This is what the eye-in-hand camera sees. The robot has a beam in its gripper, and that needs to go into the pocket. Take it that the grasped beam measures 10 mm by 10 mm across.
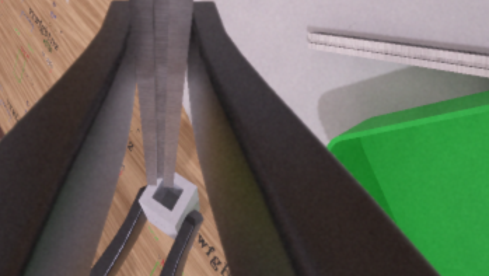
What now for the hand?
Swing the beam's rear end 4° left and 6° away from the camera, pivoting on its tip. Roll it 28° clockwise, as seen from its rear end. Then guide it straight in.

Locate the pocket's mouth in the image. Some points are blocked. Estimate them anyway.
[167, 193]

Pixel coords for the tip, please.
[161, 172]

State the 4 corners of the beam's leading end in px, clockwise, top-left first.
[149, 157], [174, 160], [173, 187], [147, 185]

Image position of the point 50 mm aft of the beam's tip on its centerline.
[161, 130]

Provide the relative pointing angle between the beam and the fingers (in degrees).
51°

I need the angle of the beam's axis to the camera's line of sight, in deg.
13°

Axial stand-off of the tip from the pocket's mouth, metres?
0.0286 m

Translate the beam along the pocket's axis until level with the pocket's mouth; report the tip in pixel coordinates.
[167, 193]
